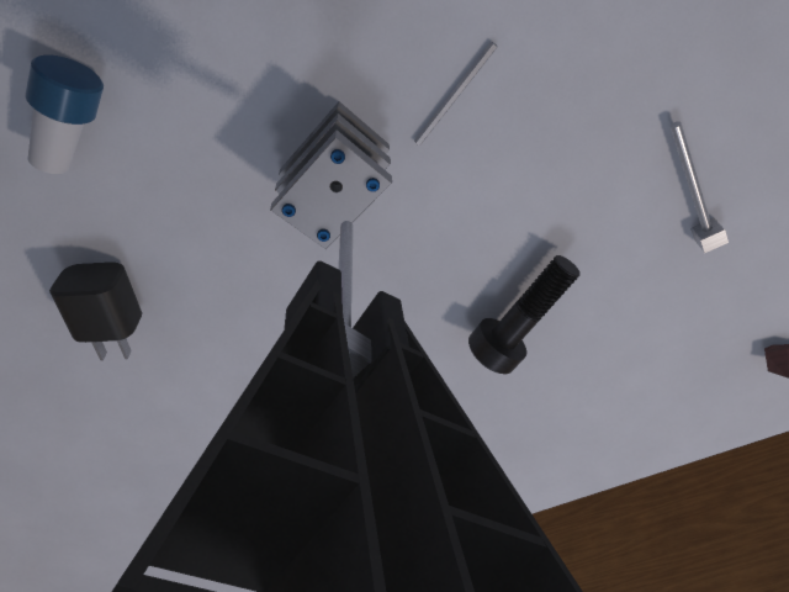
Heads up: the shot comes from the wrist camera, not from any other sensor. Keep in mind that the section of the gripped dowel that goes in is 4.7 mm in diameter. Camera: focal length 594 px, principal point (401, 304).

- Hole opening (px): (336, 186)
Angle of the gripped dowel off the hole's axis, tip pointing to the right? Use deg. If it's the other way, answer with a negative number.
0
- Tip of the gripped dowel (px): (347, 226)
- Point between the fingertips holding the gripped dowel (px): (343, 305)
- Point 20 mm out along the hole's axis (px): (334, 212)
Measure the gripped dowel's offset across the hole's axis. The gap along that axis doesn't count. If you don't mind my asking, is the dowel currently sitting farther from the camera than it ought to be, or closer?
farther
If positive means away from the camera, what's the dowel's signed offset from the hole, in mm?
+1.4 mm
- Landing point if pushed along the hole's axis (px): (348, 190)
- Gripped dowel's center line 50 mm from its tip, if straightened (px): (343, 313)
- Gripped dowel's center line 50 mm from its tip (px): (343, 313)
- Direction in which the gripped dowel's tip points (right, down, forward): [-0.05, -0.62, 0.78]
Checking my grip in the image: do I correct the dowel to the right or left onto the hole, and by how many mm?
Left, 4.9 mm
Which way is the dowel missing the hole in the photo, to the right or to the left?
It's missing it to the right.
